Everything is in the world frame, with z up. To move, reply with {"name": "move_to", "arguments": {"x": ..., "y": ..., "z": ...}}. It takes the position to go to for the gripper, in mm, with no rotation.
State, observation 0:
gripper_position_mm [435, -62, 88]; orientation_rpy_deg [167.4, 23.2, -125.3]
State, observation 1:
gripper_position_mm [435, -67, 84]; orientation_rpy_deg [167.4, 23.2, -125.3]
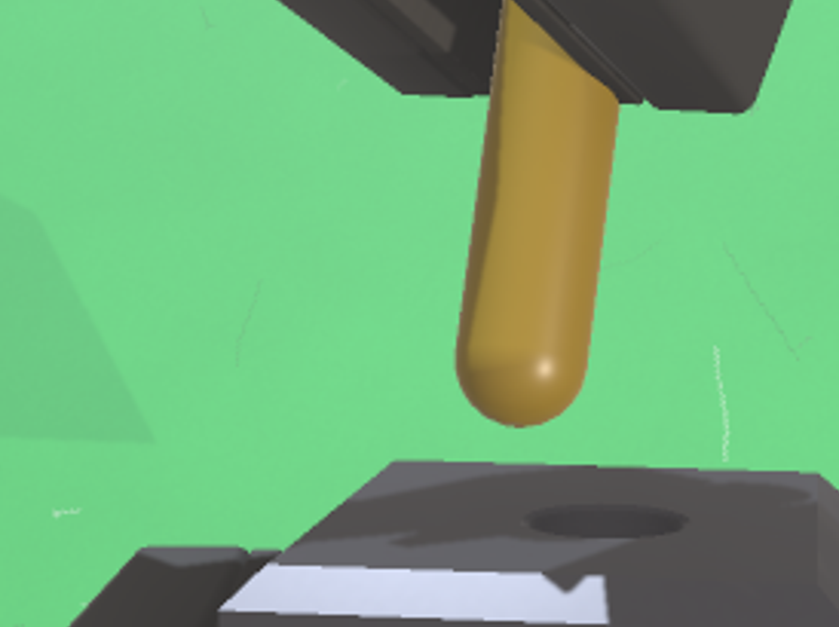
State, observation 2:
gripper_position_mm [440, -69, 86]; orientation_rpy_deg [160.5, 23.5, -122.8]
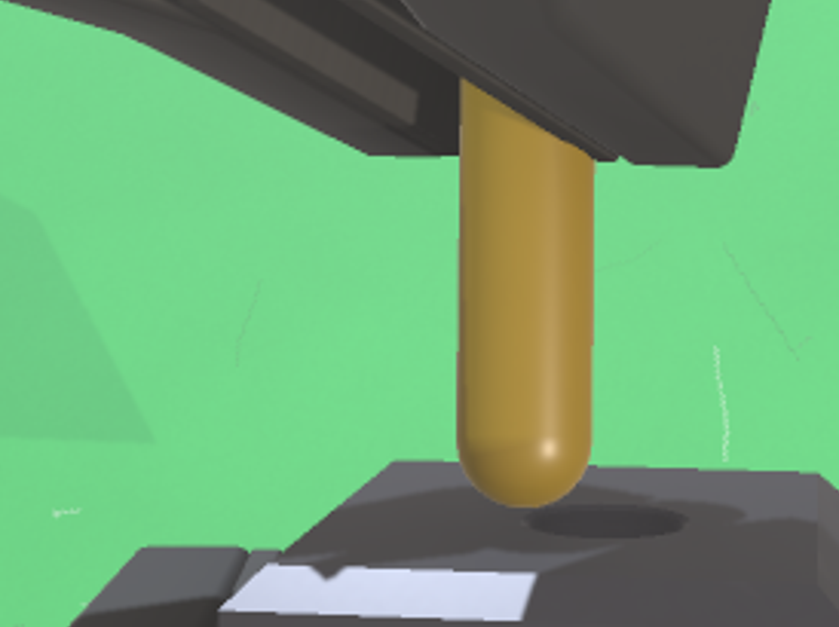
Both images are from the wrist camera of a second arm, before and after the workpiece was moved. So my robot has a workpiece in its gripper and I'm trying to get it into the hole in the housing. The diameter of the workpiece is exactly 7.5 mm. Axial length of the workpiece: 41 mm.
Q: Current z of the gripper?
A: 86 mm
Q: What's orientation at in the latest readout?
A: [160.5, 23.5, -122.8]
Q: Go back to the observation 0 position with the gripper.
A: {"name": "move_to", "arguments": {"x": 435, "y": -62, "z": 88}}
